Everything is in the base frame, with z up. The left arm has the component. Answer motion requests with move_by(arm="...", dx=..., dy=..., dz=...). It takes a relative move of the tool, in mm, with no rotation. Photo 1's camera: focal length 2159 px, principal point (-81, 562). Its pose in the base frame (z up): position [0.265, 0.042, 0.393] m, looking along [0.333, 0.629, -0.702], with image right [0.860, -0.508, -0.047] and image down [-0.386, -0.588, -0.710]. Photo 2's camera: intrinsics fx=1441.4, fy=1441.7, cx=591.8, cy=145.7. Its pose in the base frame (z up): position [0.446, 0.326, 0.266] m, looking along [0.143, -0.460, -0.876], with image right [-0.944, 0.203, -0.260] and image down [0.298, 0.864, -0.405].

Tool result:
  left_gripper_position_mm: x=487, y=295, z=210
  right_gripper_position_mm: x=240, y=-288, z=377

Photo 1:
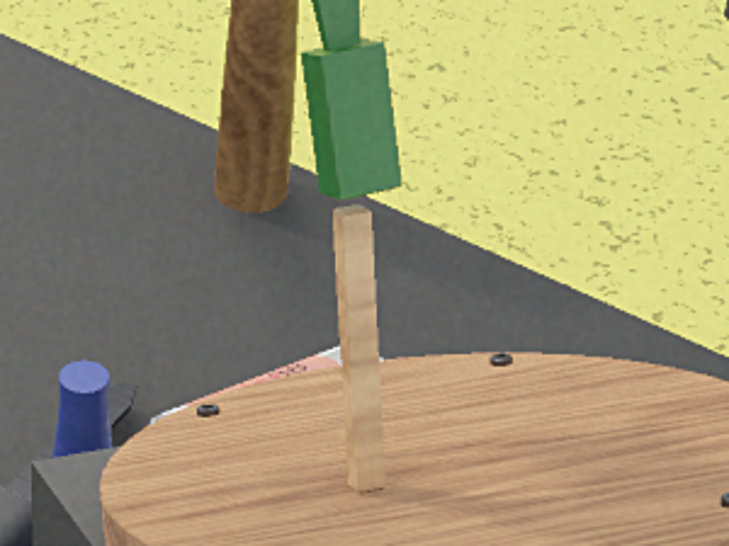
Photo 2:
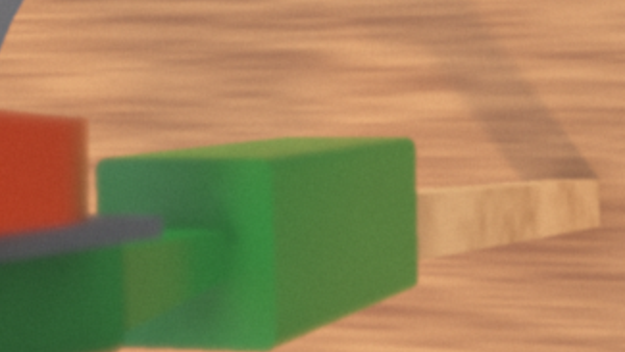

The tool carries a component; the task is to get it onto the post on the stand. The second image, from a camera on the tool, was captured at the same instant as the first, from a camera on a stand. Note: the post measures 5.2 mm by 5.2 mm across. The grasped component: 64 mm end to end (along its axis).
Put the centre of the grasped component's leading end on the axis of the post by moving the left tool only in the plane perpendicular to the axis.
move_by(arm="left", dx=-1, dy=2, dz=-1)
